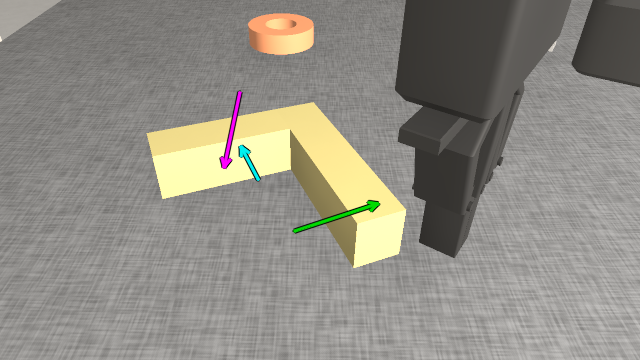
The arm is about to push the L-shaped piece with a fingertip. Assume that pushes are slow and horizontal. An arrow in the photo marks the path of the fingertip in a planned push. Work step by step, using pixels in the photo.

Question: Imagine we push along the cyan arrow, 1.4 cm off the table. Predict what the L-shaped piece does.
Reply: Center of mass: [284, 164]
Path: [258, 179] to [241, 147]
Looking along the push, its line passes 1.9 cm left of the center of mass.
Pushing on the left turns it clockwise.
Answer: It slides, and turns clockwise by about 10° (seen from above).
